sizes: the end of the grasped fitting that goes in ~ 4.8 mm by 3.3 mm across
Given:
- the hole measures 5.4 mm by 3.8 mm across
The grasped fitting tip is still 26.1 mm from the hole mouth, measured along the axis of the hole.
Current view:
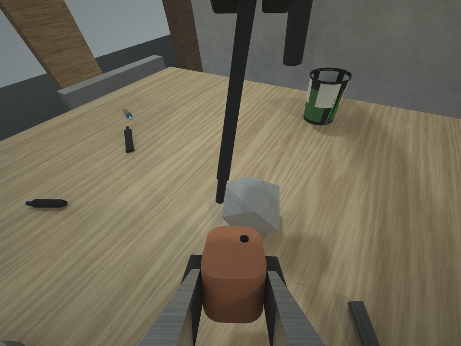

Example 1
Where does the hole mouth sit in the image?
(244, 238)
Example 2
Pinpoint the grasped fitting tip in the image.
(219, 199)
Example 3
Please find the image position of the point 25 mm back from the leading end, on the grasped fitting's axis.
(228, 139)
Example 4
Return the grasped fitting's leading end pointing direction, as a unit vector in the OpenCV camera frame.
[-0.14, 0.85, 0.50]
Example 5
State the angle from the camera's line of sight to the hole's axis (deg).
53
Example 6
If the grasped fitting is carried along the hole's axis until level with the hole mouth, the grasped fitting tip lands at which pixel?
(220, 255)
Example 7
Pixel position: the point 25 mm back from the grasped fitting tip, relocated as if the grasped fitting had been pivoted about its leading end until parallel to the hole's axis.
(218, 134)
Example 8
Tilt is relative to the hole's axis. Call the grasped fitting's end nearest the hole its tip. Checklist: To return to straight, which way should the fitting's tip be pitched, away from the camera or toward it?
The tip should be pitched 13° toward the camera.
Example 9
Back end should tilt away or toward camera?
away
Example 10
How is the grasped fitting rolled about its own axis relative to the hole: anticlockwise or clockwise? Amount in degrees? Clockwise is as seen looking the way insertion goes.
Unclear from this view: probably between 26° clockwise and 11° anticlockwise. I'd look again from closer, or from another side.
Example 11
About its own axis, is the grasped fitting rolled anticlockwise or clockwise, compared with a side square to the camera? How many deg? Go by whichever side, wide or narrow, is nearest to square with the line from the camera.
Can't tell exactly from this view: somewhere between 26° clockwise and 11° anticlockwise. I'd look again from closer, or from another side.
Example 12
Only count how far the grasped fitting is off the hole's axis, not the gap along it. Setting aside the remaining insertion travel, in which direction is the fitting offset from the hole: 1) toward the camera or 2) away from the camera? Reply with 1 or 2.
1
